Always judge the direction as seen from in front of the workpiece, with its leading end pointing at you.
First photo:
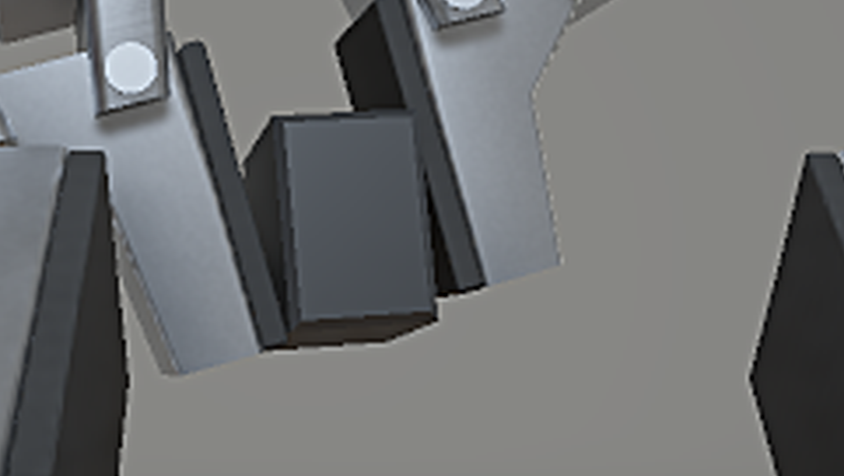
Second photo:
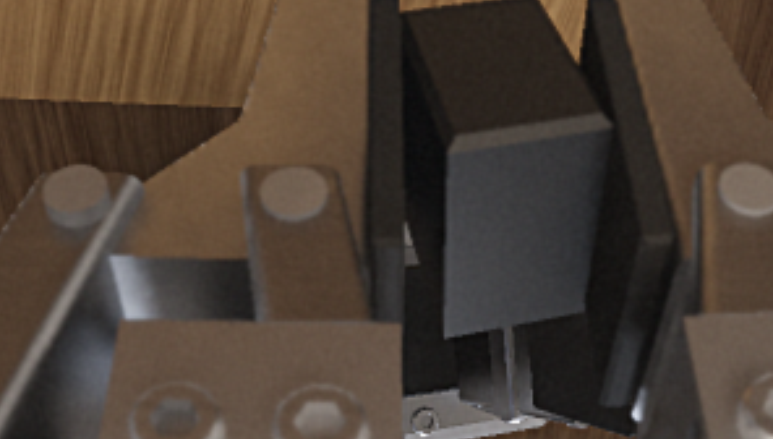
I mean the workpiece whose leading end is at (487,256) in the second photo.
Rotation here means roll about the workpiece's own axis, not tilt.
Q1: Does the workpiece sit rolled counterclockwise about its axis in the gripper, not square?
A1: no

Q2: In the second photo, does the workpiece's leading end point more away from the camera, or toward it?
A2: away
